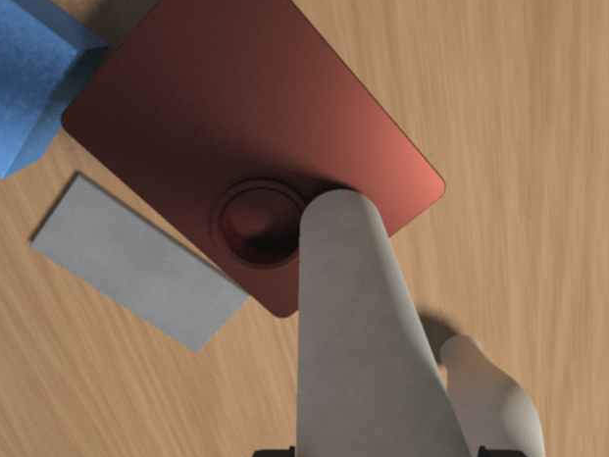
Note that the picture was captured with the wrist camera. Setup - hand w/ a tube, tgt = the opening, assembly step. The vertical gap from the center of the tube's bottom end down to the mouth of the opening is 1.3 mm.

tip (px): (340, 228)
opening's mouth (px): (262, 229)
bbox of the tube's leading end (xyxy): [300, 189, 381, 264]
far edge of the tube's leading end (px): (338, 264)
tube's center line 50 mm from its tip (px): (354, 309)
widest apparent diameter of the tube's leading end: 82 px
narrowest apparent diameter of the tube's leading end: 74 px
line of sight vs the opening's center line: 24°
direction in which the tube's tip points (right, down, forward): [0.00, -0.41, 0.91]
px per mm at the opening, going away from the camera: 2.7
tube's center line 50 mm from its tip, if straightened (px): (354, 309)
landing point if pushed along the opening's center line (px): (340, 226)
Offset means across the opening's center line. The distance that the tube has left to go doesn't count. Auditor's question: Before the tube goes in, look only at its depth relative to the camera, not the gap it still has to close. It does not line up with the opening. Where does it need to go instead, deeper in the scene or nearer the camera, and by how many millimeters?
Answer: Deeper in the scene, 1.6 mm
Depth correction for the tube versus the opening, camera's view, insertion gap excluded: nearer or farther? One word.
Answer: farther
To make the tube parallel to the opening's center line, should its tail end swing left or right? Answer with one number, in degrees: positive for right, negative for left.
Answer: 0
